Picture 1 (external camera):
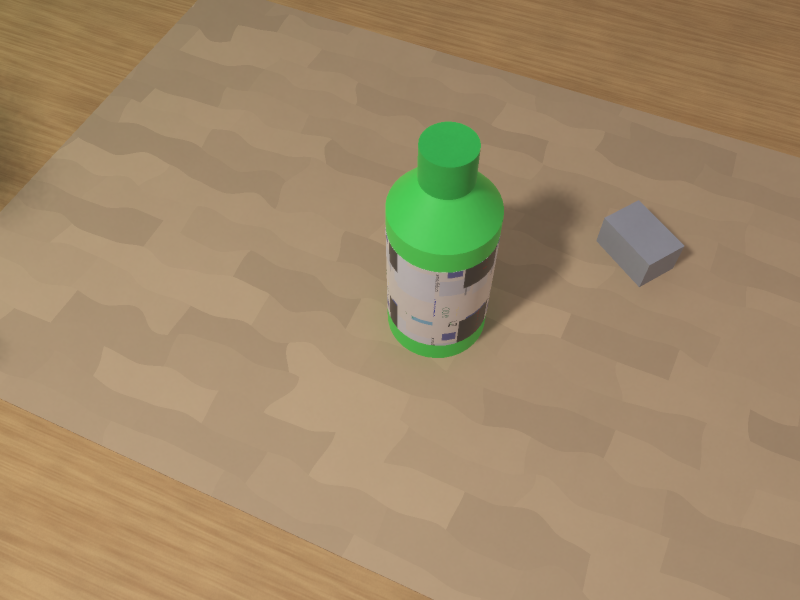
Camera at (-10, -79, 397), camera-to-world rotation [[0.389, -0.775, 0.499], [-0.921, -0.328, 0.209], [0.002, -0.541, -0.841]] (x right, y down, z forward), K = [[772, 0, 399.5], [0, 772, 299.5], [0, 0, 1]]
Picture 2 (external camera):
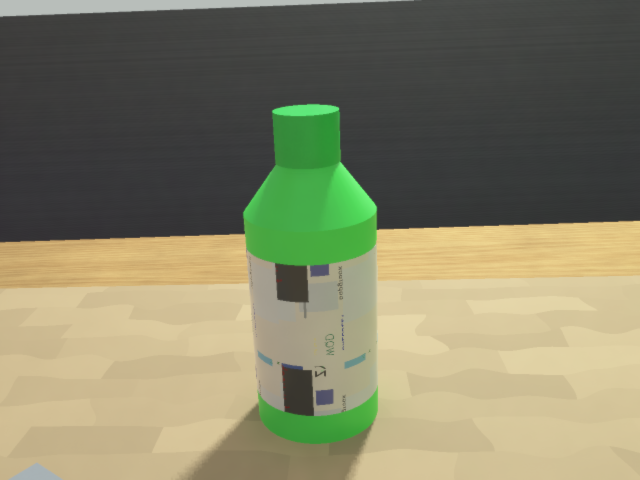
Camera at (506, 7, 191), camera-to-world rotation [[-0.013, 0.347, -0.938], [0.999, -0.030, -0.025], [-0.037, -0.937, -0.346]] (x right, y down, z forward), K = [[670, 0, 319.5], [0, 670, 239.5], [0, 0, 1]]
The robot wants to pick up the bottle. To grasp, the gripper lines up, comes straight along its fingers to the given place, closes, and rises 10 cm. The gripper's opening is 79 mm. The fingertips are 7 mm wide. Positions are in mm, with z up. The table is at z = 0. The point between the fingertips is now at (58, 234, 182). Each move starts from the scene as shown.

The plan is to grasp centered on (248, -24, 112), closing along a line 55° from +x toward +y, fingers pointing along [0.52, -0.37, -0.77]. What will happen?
It's held firmly, and lifts cleanly.

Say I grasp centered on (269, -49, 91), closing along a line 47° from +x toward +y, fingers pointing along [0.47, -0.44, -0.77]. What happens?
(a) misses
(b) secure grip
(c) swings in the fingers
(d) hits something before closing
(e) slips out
e

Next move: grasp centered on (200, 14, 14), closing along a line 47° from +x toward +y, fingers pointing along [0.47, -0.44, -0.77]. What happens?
A finger catches its edge, and pushes it aside.

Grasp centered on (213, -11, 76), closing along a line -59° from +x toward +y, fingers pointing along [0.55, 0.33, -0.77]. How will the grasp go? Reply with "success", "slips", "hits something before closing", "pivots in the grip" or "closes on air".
success
